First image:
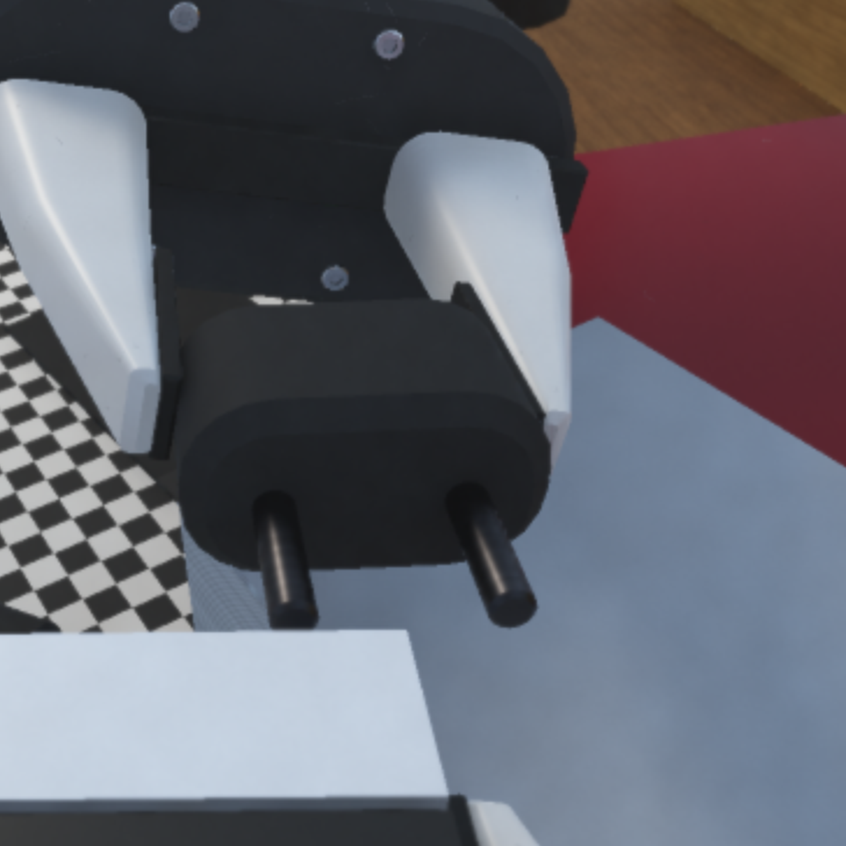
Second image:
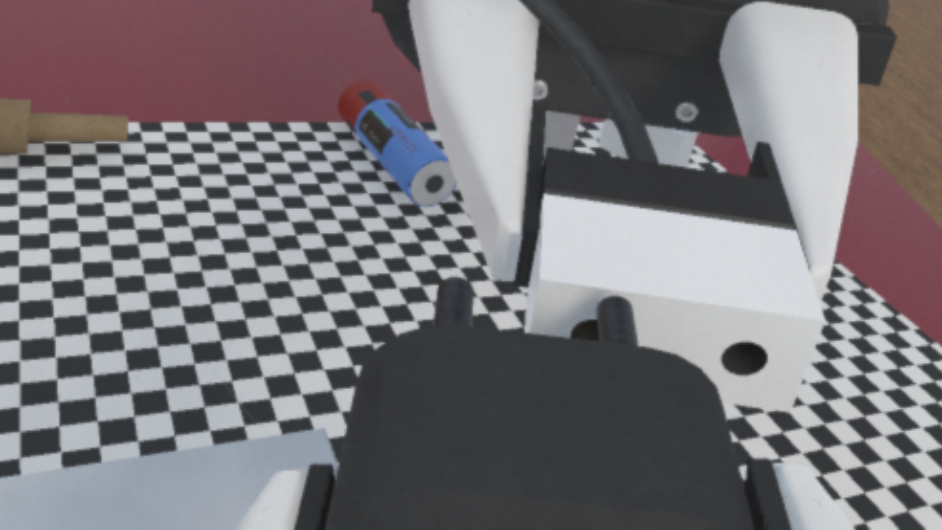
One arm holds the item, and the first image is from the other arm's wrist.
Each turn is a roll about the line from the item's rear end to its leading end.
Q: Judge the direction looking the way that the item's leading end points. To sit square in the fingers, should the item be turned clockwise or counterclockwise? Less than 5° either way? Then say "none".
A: counterclockwise

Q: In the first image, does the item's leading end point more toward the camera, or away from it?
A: toward

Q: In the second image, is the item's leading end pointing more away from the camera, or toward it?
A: away

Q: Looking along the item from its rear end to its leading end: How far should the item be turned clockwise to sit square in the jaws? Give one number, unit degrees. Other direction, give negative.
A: -9.6

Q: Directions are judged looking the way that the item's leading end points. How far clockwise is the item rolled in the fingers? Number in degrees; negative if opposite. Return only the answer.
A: 9.6
